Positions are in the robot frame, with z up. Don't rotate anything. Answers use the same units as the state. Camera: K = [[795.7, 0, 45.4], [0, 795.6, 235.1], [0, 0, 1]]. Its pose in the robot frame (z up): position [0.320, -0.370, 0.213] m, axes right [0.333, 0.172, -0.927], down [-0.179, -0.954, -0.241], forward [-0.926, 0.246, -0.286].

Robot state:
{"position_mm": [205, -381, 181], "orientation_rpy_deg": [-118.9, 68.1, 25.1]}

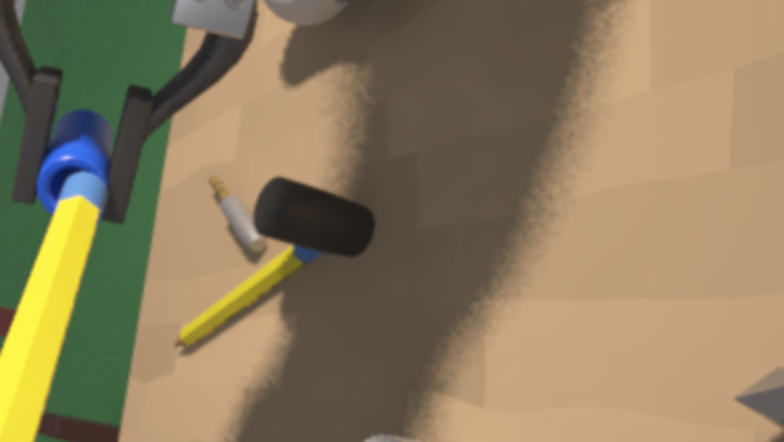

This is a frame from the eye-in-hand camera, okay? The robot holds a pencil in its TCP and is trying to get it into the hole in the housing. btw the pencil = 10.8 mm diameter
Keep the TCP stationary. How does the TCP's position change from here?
[0, 0, 0]
